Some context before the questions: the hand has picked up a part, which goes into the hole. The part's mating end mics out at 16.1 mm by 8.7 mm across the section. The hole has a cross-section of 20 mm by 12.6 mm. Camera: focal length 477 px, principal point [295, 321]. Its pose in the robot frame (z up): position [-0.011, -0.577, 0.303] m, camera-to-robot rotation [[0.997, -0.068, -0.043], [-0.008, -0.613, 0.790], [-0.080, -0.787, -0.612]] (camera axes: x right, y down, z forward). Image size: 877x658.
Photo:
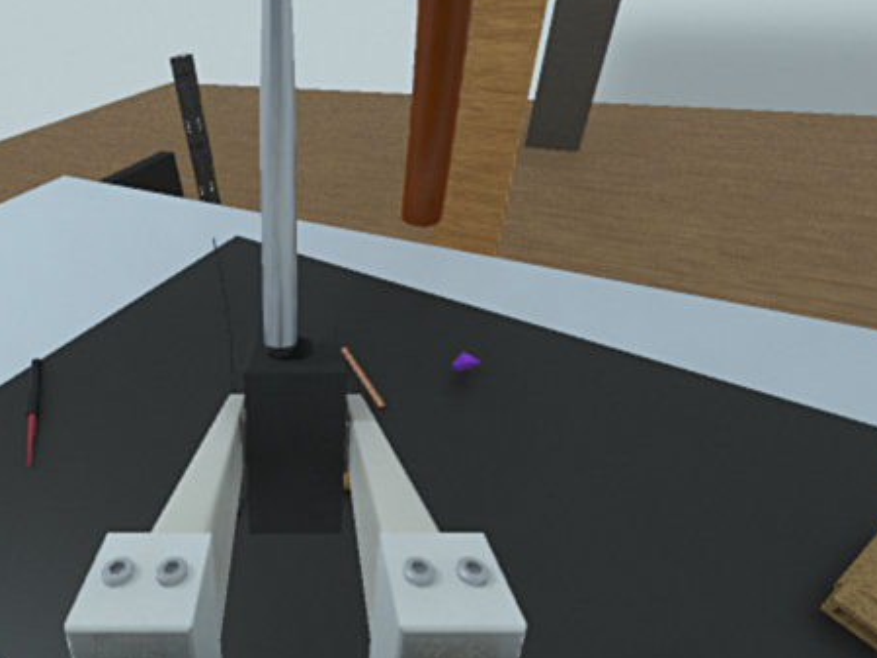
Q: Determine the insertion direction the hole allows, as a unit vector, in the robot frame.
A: [-0.08, -0.35, -0.93]

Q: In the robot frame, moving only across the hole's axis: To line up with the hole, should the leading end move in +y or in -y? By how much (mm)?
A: +y, 4 mm
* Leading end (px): [280, 350]

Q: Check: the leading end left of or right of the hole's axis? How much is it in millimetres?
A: Left, 3 mm

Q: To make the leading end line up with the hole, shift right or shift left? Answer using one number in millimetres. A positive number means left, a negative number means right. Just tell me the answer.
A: -3
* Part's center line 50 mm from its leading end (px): [278, 159]

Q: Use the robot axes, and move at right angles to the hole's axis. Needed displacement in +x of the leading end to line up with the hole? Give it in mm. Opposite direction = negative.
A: 3
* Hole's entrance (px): [290, 347]

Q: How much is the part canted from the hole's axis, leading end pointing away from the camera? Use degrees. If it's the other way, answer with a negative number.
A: 0
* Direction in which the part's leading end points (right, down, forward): [0.00, 0.96, 0.29]
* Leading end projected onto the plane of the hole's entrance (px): [280, 353]

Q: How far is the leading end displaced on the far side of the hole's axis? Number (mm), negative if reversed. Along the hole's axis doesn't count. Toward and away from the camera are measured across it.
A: -5

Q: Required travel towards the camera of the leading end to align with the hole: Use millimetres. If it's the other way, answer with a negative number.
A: -5
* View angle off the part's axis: 69 deg
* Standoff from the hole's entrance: 1 mm
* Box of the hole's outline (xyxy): [267, 336, 313, 360]
